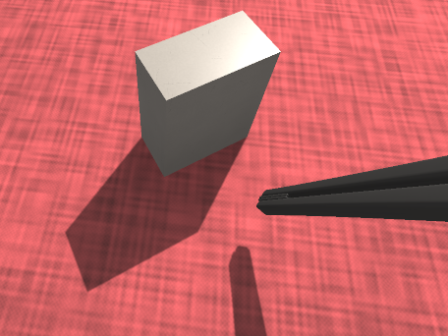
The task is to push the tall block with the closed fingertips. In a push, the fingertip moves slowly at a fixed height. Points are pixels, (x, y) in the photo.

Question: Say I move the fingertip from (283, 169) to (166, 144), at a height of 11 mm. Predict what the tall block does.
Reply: It slides, and turns clockwise by about 25° (seen from above).
